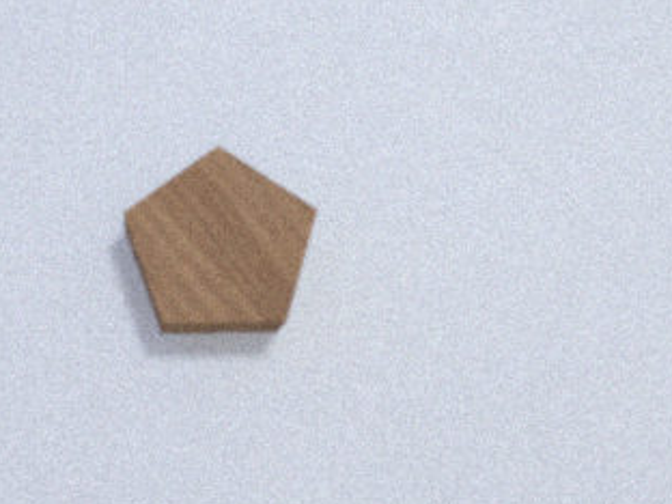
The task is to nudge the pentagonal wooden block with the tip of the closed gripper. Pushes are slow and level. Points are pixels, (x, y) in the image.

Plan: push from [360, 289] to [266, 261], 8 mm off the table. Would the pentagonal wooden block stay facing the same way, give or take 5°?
Yes
